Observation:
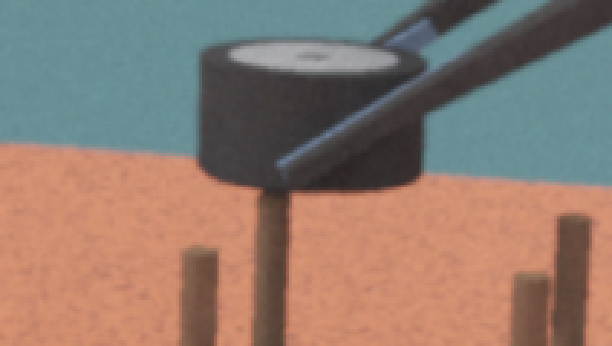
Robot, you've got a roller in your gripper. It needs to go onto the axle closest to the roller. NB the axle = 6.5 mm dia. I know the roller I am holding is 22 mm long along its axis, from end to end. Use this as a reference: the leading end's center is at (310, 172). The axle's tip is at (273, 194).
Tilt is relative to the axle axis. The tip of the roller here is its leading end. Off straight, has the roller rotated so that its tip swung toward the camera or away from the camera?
Away from the camera
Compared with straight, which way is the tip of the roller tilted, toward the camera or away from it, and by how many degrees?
Away from the camera, 2°
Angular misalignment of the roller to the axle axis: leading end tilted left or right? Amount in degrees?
0 degrees
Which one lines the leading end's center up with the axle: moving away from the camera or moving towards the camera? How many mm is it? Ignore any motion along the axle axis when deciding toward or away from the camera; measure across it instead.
Unclear from this view: somewhere between 8 mm towards and 5 mm away. I'd look again from closer, or from another side.
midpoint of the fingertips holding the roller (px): (270, 153)
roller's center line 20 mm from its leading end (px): (314, 65)
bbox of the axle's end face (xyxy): [256, 191, 291, 197]
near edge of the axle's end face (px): (273, 197)
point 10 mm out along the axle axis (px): (275, 140)
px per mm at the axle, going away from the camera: 0.9
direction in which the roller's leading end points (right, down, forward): [-0.04, 0.97, 0.23]
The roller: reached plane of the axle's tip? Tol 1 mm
no
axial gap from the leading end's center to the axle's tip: 4 mm
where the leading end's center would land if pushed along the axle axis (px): (309, 194)
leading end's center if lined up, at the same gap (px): (274, 172)
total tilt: 2 degrees
